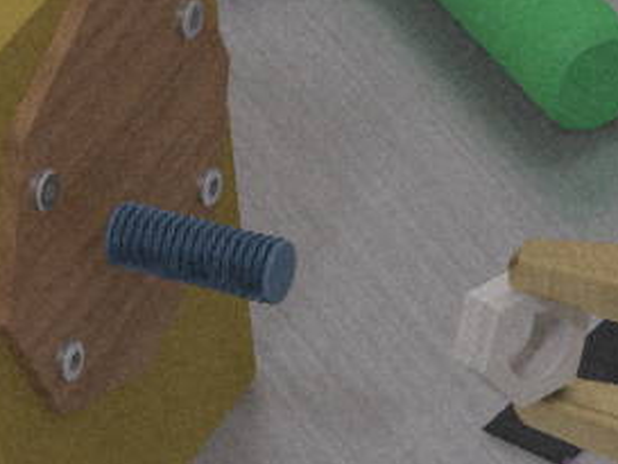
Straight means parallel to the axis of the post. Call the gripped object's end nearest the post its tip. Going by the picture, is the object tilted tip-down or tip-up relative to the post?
tip-up

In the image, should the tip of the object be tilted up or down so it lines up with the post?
down

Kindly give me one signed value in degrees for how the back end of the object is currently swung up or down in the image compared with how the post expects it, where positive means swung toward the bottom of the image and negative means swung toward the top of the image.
+10°

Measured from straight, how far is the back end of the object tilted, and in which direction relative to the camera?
31°, toward the camera

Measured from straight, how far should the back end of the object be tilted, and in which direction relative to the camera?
31°, away from the camera

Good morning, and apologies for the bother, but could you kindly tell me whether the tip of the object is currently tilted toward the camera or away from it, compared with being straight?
Away
